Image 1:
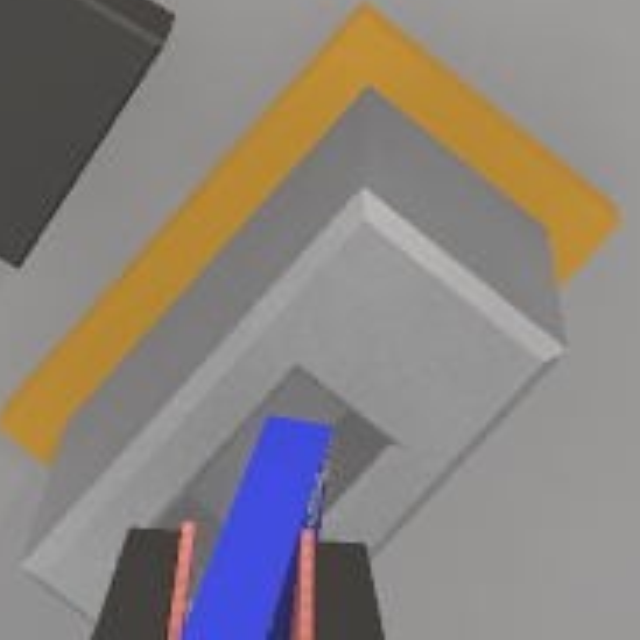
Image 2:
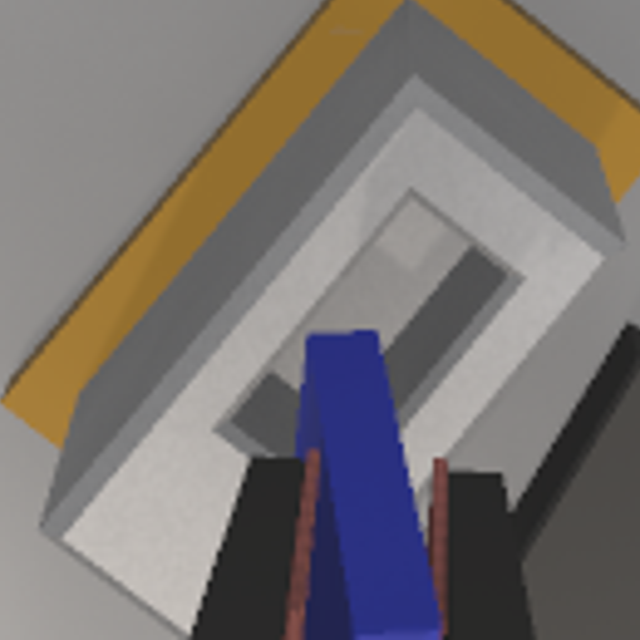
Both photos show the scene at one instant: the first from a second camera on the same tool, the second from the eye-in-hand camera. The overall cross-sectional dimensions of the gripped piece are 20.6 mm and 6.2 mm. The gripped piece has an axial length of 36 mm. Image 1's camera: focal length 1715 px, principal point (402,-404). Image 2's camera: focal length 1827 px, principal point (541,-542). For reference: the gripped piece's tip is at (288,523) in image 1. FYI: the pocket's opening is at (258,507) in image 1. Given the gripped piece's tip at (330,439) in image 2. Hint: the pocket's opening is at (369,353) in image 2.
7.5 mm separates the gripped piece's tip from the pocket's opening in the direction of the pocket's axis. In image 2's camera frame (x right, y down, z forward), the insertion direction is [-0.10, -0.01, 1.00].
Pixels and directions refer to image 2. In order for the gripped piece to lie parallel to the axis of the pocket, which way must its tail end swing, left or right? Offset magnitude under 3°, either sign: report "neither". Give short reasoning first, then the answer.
Leading end at (330,439)
20 mm back along its center line: (356,601)
If it were straight, that would be at (325,581)
The difference has a component of 31.3 px right
At about 12.96 px/mm, that's 31.3 / 12.96 = 2.4 mm
Its tail end leans asin(2.4 / 20) = 7° that way, so its leading end points left
Answer: left
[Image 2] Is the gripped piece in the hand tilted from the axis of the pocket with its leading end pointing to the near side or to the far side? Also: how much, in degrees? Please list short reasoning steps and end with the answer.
If it were straight, the gripped piece would be seen about 29° from end-on
It's seen about 35° from end-on
Its tail end leans 35 - 29 = 6° to the far side, so its leading end points to the near side
Answer: near side, 6°
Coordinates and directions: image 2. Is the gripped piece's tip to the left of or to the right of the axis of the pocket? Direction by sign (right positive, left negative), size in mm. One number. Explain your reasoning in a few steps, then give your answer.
Leading end at (330,439), pocket at (369,353)
Gap along the axis ≈ 7.5 mm
Pushed straight in, it lands at (331,395)
Its miss has a component of 37.4 px left
Scale that way ≈ 10.86 px/mm
Offset = 37.4 / 10.86 = 3.4 mm
Answer: -3.4
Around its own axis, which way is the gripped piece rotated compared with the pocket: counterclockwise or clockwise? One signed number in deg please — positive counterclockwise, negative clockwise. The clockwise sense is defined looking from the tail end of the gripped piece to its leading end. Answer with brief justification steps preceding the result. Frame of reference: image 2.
Across its leading end, its midline runs from (295,440) to (365,438)
Matched to the pocket, that would run from (303,421) to (357,457)
So it's rolled about 34° counterclockwise
Answer: +34
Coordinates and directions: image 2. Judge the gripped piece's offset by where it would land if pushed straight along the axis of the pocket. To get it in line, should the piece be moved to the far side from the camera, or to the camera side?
To the camera side, 3.8 mm.
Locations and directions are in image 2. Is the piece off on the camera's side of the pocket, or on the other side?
the other side
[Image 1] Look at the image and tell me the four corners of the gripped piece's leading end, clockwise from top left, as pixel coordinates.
(268,413), (332,424), (309,633), (245,621)
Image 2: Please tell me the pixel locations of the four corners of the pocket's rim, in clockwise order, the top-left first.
(411,202), (509,280), (327,504), (228,427)
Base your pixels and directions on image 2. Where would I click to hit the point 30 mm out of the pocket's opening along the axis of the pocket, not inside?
(370,550)
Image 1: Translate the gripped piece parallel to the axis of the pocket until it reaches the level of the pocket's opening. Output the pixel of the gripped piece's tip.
(294,472)
